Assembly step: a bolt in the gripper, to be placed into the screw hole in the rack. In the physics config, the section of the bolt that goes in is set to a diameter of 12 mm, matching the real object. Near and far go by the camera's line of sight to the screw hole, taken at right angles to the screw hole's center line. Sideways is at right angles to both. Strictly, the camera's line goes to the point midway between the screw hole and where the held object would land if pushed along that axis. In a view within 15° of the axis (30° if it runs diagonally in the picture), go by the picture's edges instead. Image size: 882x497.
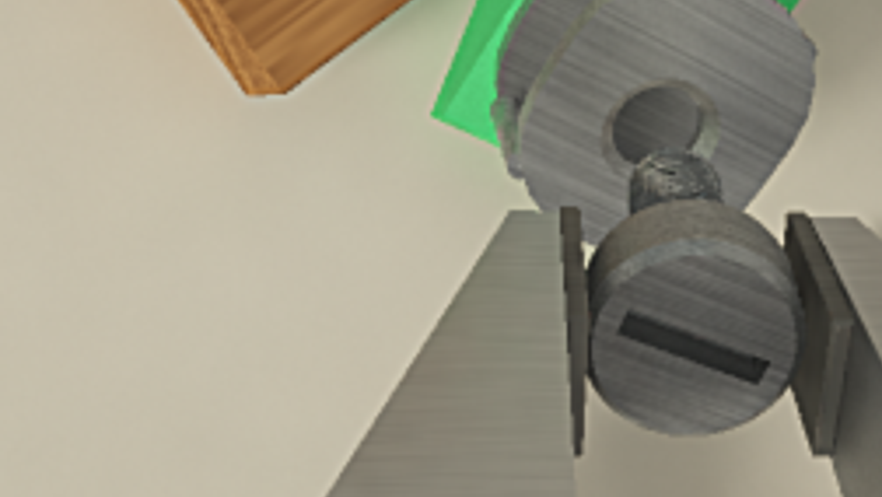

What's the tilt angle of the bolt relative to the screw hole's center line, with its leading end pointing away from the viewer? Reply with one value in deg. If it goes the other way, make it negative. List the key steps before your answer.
If it were straight, the bolt would be seen about 35° from end-on
It's seen about 24° from end-on
Its rear end leans 35 - 24 = 11° toward the viewer, so its leading end points away from the viewer
Answer: 11
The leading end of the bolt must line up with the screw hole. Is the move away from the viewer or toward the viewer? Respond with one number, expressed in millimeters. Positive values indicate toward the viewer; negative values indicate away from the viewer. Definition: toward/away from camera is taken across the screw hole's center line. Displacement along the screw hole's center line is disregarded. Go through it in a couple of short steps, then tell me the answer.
Leading end at (673, 188), screw hole at (660, 134)
Gap along the axis ≈ 14.4 mm
Pushed straight in, it lands at (646, 134)
Its miss has a component of 6.8 px toward the viewer
Scale that way ≈ 6.3 px/mm
Offset = 6.8 / 6.3 = 1.1 mm
Answer: -1.1
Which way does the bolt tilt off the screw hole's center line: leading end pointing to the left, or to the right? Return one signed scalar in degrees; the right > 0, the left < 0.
8
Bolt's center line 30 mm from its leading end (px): (688, 303)
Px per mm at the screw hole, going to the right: 7.4
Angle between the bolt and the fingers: 3°
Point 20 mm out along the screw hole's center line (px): (701, 211)
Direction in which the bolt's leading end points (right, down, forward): [0.07, -0.44, 0.90]
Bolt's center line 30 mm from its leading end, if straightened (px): (744, 331)
